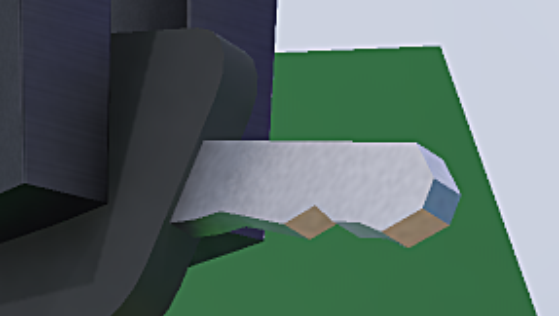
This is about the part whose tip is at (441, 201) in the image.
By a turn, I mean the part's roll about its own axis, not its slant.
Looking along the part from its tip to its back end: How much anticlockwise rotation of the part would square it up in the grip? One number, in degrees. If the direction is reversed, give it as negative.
15
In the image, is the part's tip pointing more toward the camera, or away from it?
Toward
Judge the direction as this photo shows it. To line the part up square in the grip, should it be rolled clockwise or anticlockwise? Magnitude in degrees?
Anticlockwise, 15°
